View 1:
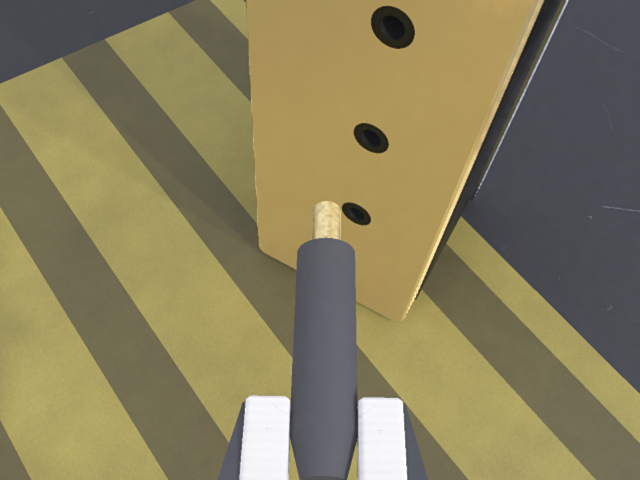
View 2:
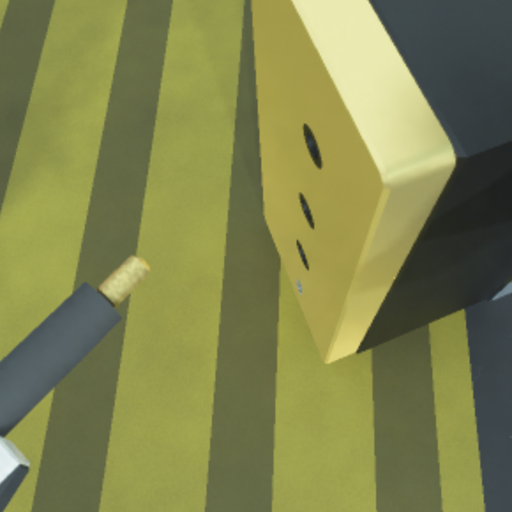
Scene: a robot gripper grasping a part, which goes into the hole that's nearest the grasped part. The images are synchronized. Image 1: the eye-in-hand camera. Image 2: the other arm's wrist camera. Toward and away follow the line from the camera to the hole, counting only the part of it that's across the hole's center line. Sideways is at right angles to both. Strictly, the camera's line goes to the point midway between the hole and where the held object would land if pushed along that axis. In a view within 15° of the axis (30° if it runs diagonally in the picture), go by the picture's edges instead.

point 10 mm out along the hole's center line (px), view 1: x=371, y=55
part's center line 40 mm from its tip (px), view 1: x=324, y=405

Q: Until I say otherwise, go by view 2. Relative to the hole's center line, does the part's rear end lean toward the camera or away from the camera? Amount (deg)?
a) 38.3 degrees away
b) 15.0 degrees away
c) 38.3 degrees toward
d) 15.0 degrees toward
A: d
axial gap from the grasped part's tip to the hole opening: 41.6 mm

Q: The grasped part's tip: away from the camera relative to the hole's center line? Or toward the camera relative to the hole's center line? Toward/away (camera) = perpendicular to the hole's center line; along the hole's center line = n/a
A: away

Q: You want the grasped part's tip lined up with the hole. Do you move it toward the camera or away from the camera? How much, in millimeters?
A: toward, 6.3 mm
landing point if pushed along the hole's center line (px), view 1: x=415, y=76
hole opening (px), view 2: x=312, y=146

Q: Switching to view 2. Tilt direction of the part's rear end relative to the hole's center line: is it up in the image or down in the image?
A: down
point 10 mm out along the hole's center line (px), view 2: x=269, y=161
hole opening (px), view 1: x=392, y=27
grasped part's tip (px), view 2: x=143, y=261
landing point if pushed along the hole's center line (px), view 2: x=323, y=195
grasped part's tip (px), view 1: x=326, y=206

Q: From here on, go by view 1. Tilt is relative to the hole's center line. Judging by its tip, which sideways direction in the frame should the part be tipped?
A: Right

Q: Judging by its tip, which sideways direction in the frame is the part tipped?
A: Left

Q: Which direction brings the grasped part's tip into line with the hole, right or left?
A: left

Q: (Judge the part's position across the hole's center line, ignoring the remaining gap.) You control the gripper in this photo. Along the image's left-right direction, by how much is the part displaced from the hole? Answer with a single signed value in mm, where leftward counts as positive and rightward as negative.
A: -10.3 mm
